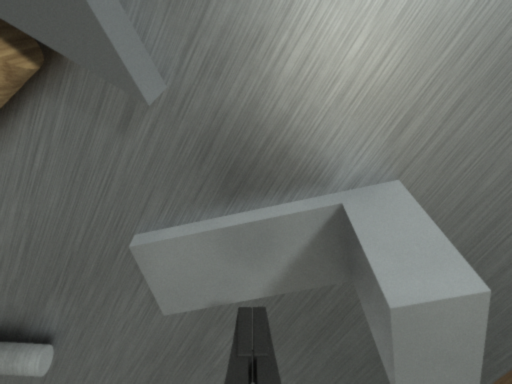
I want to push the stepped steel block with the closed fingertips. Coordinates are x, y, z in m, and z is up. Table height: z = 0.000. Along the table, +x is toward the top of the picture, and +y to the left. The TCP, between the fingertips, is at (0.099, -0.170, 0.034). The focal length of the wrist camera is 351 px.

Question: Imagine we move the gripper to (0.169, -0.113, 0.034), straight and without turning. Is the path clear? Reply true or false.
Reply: true
